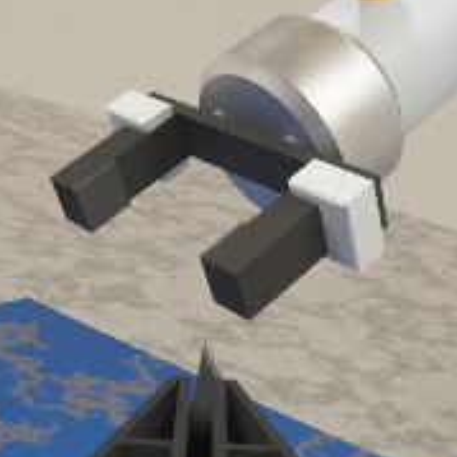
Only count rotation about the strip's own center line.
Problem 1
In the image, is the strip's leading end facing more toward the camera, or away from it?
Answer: away
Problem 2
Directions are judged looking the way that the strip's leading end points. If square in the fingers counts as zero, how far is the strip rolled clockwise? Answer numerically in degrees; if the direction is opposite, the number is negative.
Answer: -29
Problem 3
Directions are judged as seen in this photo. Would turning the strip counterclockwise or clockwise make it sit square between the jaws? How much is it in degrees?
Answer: 29 deg clockwise
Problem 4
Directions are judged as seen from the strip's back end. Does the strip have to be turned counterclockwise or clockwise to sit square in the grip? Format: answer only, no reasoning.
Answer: clockwise
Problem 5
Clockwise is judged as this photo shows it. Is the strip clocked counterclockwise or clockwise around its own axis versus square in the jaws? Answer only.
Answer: counterclockwise
